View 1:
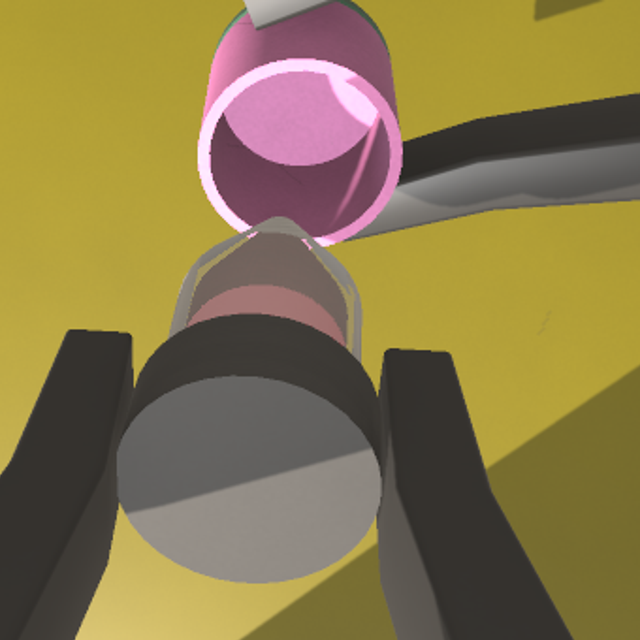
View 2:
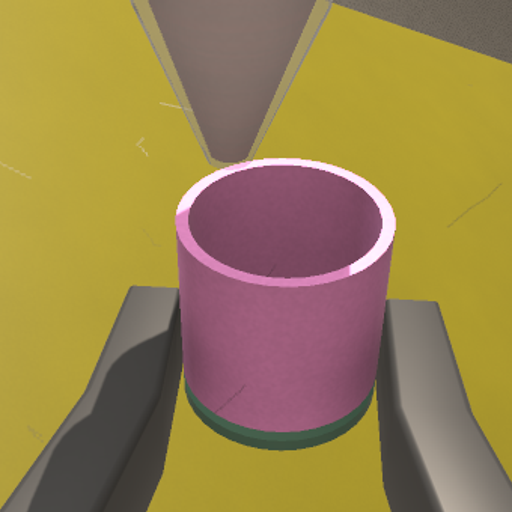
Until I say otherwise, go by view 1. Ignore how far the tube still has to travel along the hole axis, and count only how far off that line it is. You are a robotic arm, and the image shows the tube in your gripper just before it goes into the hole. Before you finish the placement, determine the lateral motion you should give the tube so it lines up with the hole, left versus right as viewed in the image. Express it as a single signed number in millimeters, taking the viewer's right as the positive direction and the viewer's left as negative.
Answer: +2.5 mm

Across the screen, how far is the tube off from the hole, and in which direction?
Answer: 2.5 mm to the left

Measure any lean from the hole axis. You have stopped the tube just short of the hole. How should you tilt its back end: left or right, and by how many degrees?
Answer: Right, 2°

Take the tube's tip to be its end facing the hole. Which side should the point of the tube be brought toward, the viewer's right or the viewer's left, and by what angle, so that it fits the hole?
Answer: The viewer's left, 2°

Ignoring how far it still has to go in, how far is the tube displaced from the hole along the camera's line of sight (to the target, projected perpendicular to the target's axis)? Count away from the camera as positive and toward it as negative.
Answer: +9.7 mm
